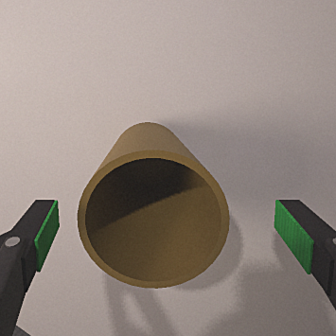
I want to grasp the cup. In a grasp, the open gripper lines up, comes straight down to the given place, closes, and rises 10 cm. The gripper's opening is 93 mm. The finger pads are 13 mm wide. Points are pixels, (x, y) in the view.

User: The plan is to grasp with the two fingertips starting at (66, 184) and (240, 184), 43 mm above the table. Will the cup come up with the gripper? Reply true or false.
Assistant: true
